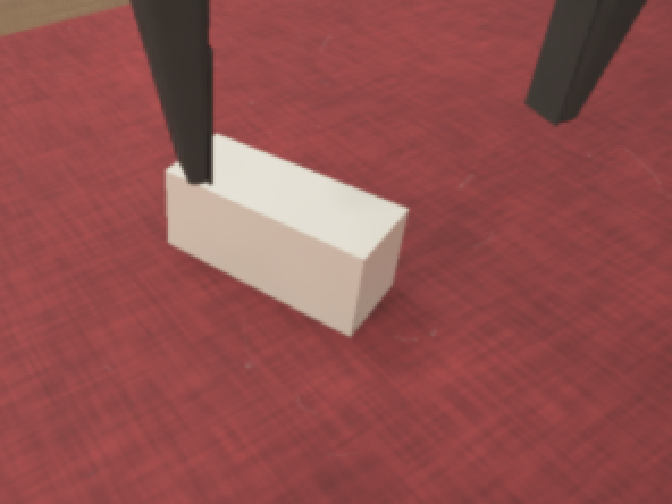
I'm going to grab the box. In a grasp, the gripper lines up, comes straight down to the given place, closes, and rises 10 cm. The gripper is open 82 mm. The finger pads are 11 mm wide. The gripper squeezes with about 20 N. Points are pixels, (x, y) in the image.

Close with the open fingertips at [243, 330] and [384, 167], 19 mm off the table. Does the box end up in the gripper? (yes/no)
yes
